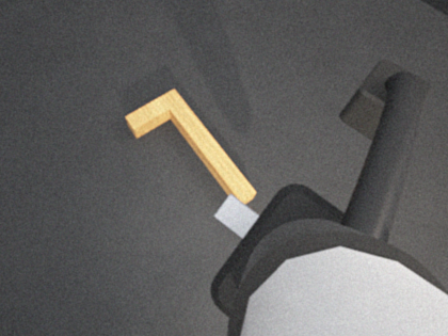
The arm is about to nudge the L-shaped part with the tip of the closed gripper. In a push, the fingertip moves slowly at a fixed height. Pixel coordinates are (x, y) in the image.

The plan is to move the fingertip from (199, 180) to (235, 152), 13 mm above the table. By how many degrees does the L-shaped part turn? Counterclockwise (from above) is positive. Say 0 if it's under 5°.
25
